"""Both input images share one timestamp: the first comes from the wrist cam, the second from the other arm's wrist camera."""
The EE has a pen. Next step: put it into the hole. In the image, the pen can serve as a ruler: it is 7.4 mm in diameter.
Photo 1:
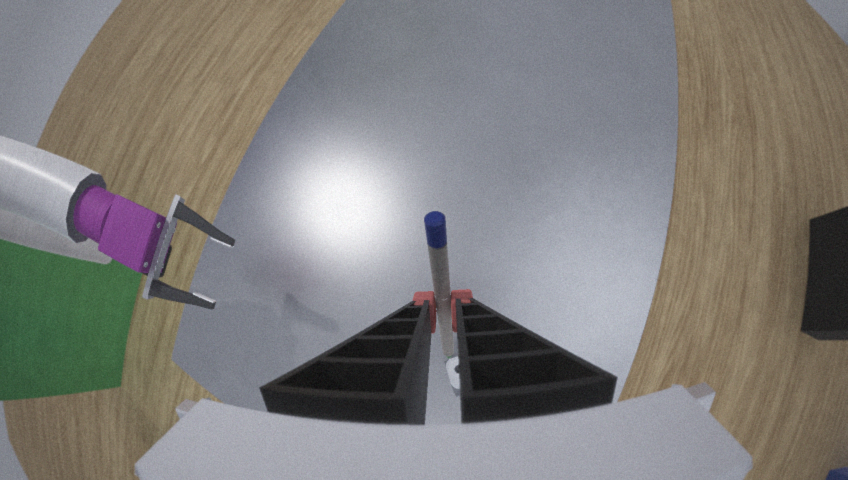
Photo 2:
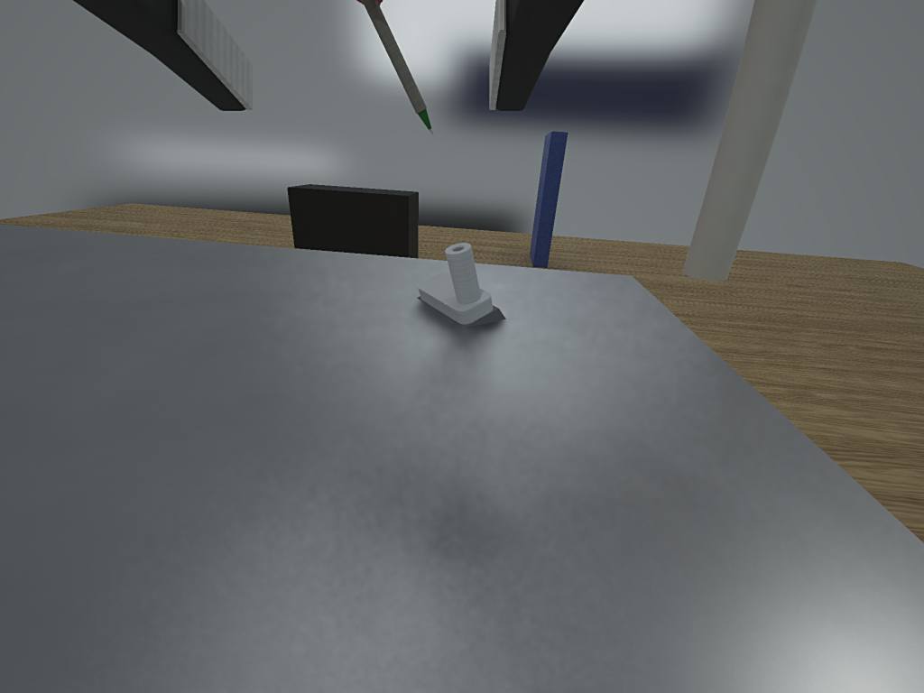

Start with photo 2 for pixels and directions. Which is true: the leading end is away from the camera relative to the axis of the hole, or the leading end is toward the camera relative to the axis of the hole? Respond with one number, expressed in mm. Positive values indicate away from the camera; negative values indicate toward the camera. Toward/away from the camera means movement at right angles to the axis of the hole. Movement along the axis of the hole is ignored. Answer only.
-0.1

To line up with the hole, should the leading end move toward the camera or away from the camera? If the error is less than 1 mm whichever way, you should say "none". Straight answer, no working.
none

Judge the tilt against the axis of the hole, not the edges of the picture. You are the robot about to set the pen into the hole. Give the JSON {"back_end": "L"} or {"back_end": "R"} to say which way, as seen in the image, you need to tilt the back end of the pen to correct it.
{"back_end": "R"}

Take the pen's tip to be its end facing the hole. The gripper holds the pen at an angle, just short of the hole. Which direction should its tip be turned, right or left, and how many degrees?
Left, 14.4 degrees
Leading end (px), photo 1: (449, 359)
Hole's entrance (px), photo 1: (459, 368)
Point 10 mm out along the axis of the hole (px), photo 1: (458, 367)
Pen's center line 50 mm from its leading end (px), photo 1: (445, 327)
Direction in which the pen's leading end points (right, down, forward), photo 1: [0.07, 0.68, 0.73]
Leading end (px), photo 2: (432, 134)
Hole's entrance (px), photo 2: (458, 248)
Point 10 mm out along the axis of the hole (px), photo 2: (455, 235)
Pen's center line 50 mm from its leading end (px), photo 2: (391, 46)
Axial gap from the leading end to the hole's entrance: 77.7 mm
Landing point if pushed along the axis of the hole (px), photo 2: (458, 248)
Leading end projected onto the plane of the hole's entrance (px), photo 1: (459, 368)
